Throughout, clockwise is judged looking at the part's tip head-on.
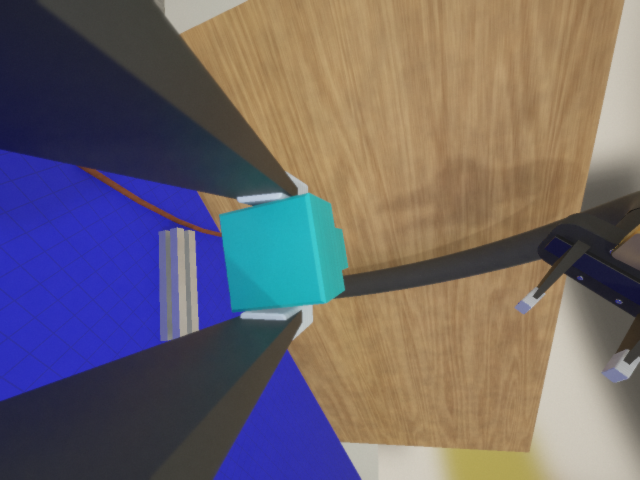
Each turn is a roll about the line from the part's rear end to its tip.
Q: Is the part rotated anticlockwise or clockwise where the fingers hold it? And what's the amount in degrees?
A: 7 deg clockwise
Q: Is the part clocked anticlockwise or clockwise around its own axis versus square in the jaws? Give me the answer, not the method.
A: clockwise
